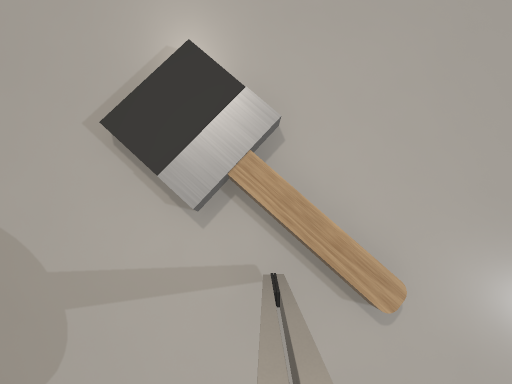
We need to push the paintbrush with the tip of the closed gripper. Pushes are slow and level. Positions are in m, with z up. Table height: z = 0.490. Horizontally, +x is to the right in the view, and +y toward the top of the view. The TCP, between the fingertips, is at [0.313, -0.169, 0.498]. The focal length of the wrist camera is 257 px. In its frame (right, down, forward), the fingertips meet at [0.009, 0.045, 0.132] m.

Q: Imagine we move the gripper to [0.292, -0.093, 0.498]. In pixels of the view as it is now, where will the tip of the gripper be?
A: [234, 138]

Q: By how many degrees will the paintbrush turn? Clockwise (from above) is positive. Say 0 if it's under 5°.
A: -12
